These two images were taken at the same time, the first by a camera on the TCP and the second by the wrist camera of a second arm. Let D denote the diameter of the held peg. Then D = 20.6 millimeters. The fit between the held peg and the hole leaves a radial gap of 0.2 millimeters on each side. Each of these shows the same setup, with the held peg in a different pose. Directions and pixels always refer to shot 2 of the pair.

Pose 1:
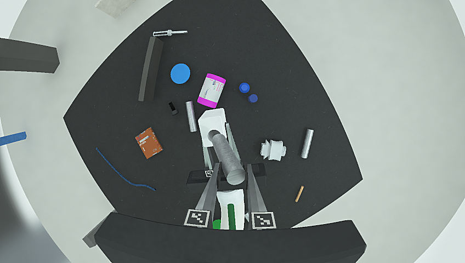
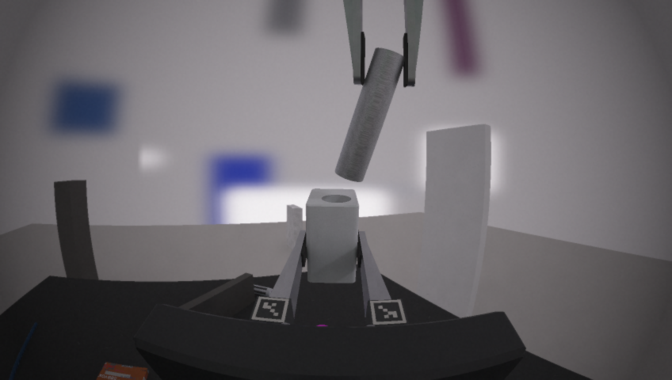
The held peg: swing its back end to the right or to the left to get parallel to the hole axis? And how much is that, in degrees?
left, 17°
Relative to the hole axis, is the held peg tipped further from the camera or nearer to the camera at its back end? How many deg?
nearer, 7°
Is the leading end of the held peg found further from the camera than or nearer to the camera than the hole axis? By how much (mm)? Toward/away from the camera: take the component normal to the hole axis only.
nearer, 1 mm
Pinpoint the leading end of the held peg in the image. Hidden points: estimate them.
(348,175)

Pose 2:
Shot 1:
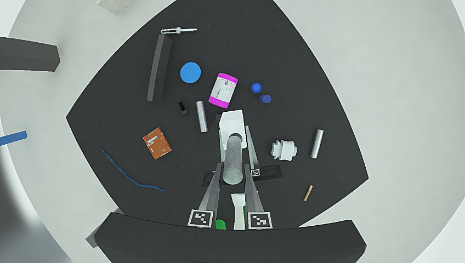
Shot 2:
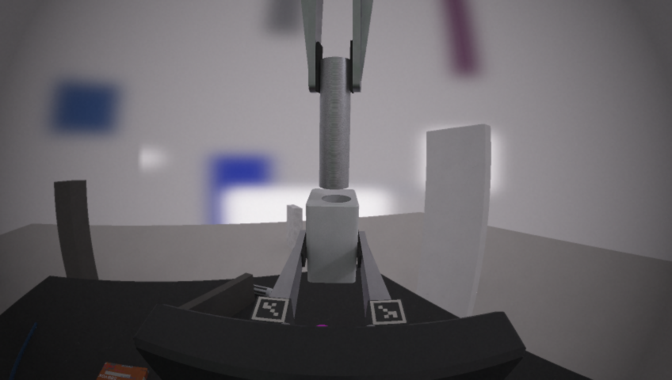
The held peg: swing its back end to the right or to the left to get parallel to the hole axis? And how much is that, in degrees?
0°
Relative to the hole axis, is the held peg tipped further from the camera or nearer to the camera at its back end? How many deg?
0°
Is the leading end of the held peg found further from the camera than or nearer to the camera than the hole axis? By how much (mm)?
nearer, 1 mm
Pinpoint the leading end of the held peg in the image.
(333,186)

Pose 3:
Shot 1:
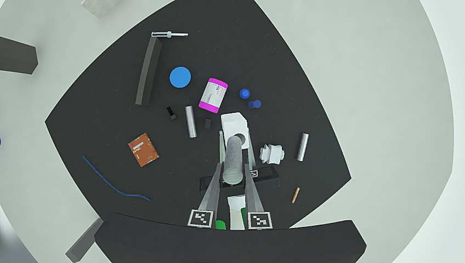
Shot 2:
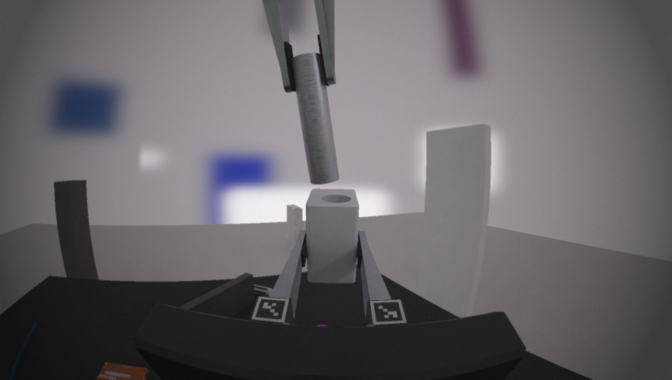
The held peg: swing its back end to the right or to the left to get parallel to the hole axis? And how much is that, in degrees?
right, 9°
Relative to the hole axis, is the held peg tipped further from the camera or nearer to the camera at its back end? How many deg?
nearer, 2°
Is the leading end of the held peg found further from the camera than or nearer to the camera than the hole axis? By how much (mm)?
further, 2 mm
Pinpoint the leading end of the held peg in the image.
(324,180)
